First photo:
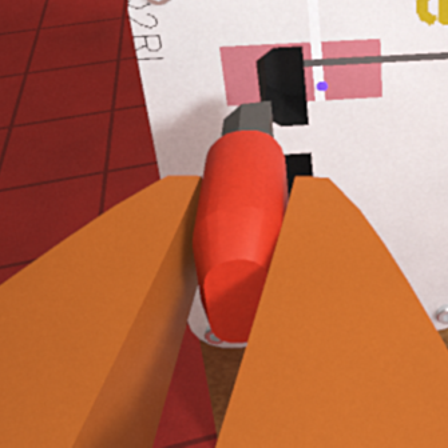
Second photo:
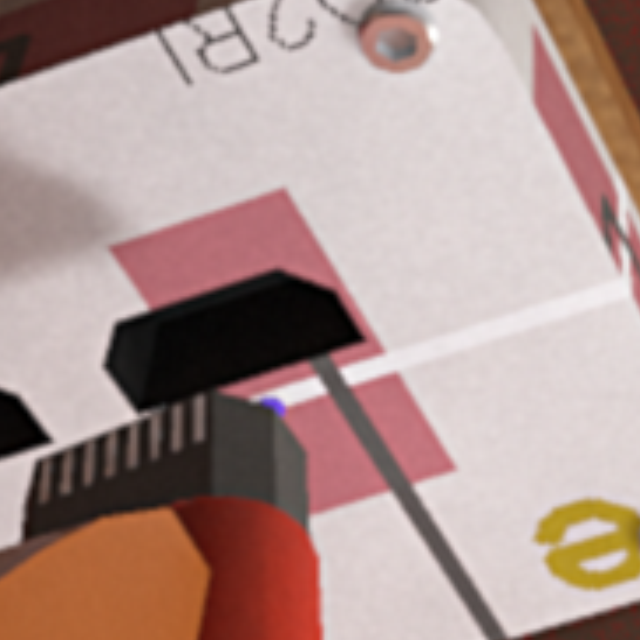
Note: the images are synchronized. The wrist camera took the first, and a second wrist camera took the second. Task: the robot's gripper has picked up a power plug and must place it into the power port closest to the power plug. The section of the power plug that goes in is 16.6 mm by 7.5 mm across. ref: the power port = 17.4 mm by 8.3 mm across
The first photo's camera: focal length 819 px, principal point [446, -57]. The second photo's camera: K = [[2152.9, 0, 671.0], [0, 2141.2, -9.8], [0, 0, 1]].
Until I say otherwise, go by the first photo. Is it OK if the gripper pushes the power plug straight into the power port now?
Not yet. Swing the power plug's back end 3° left and 6° farther from the camera, pivoting on its tip. Shift the power plug 3.7 mm right and 1.5 mm closer to the camera. Then guide it straight in.
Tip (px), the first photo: [251, 146]
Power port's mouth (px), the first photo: [282, 87]
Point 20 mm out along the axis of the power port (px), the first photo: [272, 163]
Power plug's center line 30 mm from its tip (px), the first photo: [240, 280]
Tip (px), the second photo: [154, 459]
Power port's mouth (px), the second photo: [224, 337]
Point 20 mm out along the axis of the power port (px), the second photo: [184, 564]
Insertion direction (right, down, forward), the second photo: [-0.06, -0.54, 0.84]
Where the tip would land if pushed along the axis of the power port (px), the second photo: [186, 299]
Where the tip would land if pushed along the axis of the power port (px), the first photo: [260, 92]
